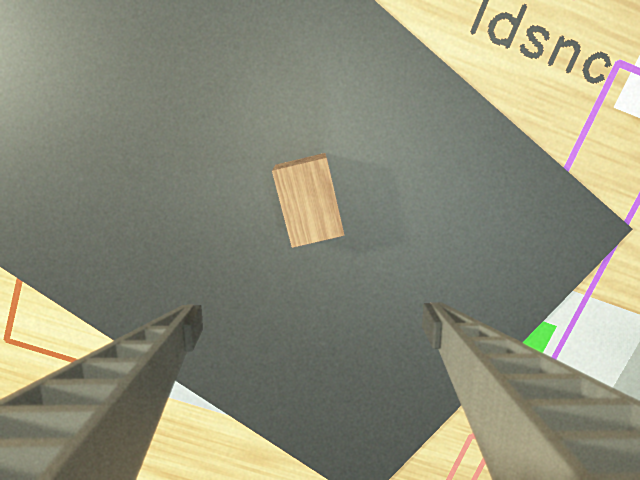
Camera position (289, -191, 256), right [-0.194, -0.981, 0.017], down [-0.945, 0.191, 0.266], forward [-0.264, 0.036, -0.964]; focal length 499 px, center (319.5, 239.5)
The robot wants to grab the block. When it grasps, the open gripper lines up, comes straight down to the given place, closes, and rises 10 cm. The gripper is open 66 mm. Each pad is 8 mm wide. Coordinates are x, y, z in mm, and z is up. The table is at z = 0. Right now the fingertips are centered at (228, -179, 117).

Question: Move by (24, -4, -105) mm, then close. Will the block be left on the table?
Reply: No.

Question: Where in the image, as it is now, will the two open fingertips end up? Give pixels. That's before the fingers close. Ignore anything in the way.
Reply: (243, 182) and (378, 181)

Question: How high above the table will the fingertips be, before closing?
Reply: 12 mm
